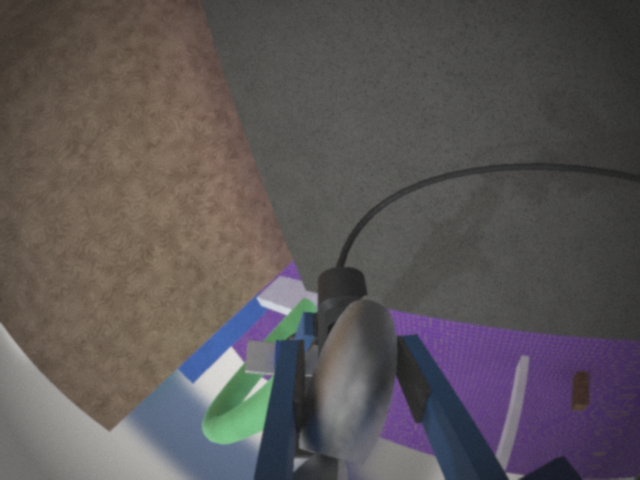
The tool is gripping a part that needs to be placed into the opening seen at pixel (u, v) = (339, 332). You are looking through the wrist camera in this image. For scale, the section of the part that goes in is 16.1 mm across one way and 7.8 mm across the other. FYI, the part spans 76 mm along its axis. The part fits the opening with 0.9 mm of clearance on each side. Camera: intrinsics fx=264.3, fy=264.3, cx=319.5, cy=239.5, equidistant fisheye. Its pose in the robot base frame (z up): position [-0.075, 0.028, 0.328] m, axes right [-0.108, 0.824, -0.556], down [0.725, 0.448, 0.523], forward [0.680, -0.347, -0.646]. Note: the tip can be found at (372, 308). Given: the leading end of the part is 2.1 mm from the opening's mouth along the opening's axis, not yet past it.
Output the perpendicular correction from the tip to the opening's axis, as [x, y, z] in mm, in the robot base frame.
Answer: [21.1, -6.1, 5.0]
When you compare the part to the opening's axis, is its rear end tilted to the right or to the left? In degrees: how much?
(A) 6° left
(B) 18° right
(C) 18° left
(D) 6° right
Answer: C
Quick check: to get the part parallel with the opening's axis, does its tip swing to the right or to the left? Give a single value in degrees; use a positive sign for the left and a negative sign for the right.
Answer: 18
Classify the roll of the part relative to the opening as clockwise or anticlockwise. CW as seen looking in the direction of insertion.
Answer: anticlockwise
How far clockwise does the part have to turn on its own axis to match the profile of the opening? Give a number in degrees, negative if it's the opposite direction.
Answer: 11
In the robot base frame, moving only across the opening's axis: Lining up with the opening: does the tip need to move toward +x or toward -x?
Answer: +x
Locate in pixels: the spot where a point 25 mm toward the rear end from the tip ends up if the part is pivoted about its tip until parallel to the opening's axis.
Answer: (383, 377)
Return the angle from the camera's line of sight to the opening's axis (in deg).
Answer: 62°
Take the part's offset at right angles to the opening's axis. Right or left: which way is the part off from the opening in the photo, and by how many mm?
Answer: Right, 13.2 mm
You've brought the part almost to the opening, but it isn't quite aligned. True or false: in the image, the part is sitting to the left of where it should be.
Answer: False
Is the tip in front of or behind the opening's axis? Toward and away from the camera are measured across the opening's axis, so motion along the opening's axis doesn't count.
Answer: in front
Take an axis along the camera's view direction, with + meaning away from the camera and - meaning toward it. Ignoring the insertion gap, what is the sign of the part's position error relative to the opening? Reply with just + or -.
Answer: -
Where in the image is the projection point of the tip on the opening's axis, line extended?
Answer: (339, 336)
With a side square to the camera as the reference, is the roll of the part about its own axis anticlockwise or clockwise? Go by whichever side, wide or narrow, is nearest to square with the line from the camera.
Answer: anticlockwise
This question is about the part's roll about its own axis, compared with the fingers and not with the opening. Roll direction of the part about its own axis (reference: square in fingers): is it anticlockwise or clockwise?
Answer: anticlockwise
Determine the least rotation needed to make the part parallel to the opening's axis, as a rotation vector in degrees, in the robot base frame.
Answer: [-18, -3, 1]
